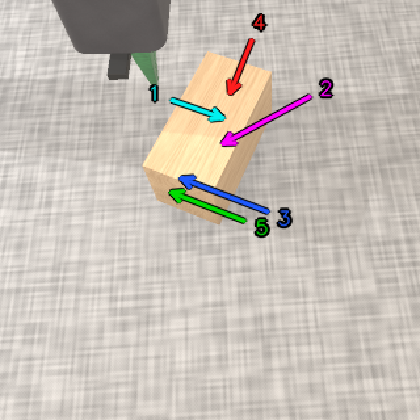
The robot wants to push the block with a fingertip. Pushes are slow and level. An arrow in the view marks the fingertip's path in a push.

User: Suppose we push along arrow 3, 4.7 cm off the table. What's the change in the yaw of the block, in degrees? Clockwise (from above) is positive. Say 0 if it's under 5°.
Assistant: 24
